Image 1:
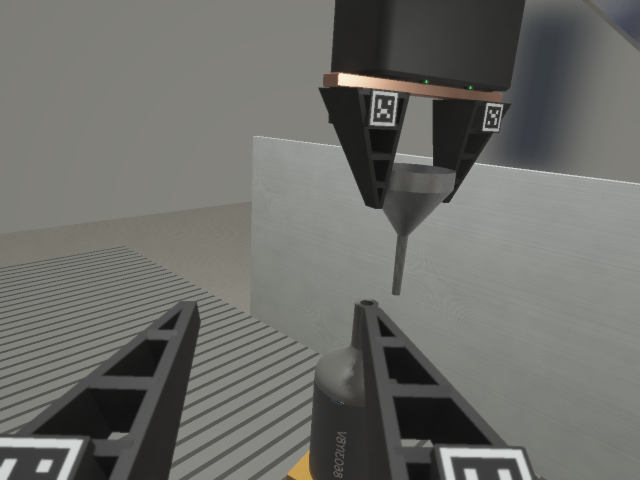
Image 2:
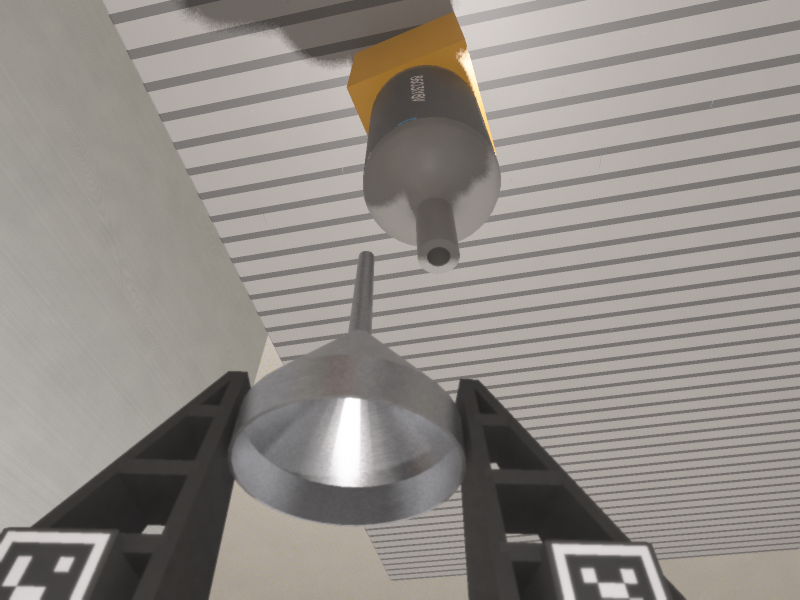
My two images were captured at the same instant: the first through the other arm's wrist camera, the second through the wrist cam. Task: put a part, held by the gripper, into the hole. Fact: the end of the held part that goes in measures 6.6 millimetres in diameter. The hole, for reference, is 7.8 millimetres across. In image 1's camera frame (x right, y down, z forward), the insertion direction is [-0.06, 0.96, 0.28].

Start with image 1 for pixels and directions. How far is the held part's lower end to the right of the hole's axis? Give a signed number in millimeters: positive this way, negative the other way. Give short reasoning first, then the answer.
Tip at x=395, y=293, hole at x=366, y=302
Gap along the axis ≈ 1.0 mm
Pushed straight in, it lands at x=395, y=295
Its miss has a component of 27.9 px right
Scale that way ≈ 1.67 px/mm
Offset = 27.9 / 1.67 = 16.7 mm
Final answer: +16.7
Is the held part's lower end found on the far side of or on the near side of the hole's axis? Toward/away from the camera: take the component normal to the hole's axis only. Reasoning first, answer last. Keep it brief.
Image 1: tip at x=395, y=293, hole at x=366, y=302
Image 2: tip at x=366, y=257, hole at x=438, y=256
Let g be the gap along the axis, d the offset away from image 1's camera, and s the offset to the right in image 1
s ≈ 16.7 mm
In image 1 it looks 7.6 mm out along the axis: 0.91 g + 0.41 d - 0.01 s = 7.6
In image 2 it looks -23.7 mm across the axis (right is positive): -0.81 d - 0.58 s = -23.7
Solving: g = 0.7 mm, d = 17.3 mm
Final answer: Far side
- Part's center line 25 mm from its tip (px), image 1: x=400, y=255
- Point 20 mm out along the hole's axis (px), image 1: x=369, y=271
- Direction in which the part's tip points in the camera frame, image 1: [-0.06, 0.96, 0.28]
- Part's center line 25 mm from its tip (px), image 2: x=362, y=306
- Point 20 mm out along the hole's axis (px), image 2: x=442, y=295
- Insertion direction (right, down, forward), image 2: [0.00, -0.64, 0.77]
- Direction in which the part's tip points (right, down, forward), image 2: [0.00, -0.64, 0.77]
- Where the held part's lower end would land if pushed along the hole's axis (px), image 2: x=366, y=255
